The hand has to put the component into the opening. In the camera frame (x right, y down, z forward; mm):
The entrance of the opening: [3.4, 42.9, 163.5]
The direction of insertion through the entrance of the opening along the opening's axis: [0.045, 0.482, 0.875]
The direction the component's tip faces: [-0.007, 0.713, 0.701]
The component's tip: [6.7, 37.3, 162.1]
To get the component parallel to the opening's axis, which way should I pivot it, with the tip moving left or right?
Right
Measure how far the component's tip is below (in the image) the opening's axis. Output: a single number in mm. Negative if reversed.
-4.2
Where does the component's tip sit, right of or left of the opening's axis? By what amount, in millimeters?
Right, 3.5 mm
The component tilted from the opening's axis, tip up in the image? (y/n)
No
